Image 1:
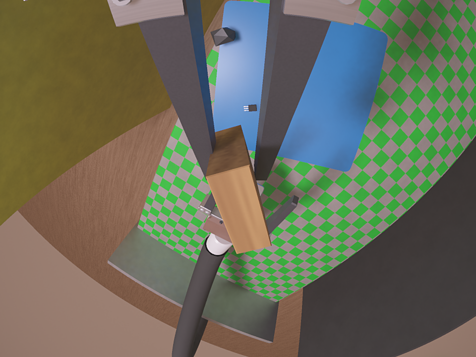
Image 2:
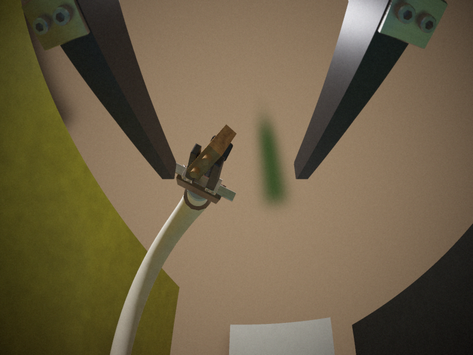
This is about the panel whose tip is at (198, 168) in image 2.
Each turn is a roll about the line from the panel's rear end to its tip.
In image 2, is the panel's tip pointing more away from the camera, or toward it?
Toward
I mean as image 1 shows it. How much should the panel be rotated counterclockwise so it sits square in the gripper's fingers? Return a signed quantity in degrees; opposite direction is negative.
-15.6
